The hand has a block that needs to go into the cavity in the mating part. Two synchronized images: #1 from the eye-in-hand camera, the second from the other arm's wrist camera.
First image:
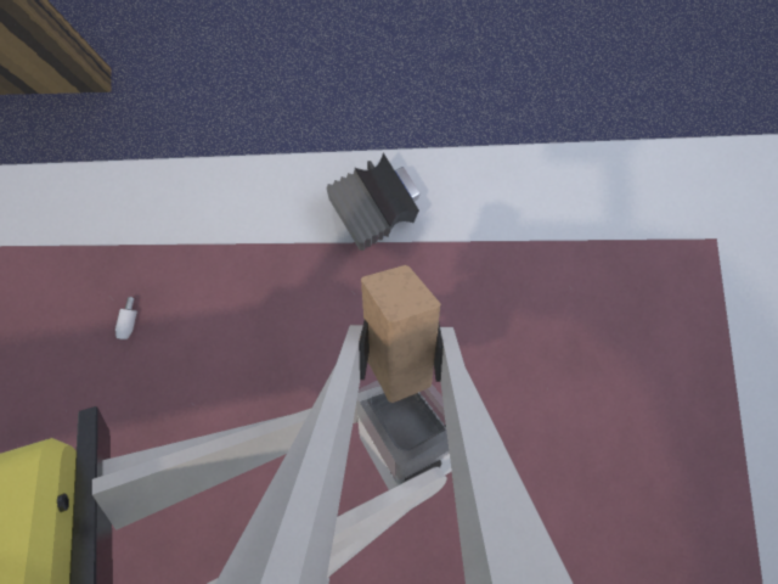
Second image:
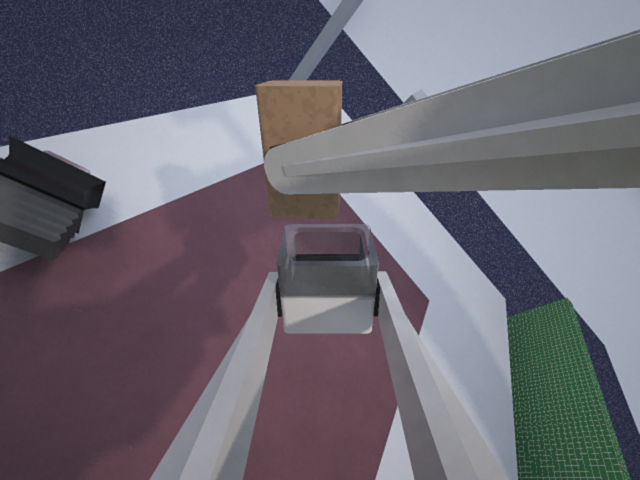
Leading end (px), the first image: (398, 371)
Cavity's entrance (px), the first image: (407, 408)
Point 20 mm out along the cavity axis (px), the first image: (409, 377)
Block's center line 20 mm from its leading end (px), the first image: (398, 335)
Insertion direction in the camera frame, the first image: [-0.01, 0.76, 0.65]
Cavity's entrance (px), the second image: (327, 242)
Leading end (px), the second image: (306, 207)
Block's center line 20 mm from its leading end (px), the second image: (304, 151)
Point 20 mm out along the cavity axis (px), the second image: (327, 194)
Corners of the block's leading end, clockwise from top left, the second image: (280, 196), (340, 198), (337, 219), (268, 217)
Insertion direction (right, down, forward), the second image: [0.01, 0.85, 0.53]
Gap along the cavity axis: 15.0 mm
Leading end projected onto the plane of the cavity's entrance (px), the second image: (308, 242)
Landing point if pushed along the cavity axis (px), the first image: (397, 394)

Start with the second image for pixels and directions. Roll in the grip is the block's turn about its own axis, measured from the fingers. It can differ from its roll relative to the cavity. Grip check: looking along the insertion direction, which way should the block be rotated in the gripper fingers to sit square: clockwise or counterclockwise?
Clockwise

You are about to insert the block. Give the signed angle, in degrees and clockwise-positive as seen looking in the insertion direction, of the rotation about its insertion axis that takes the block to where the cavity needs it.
-5°

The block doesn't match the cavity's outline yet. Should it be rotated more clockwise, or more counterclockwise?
It should be rotated more counterclockwise.

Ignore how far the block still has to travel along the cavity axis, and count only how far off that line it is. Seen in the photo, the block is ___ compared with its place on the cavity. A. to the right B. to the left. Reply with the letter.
B

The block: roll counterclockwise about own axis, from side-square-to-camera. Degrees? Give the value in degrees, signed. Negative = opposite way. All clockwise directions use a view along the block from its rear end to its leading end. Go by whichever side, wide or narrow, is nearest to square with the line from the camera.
-10
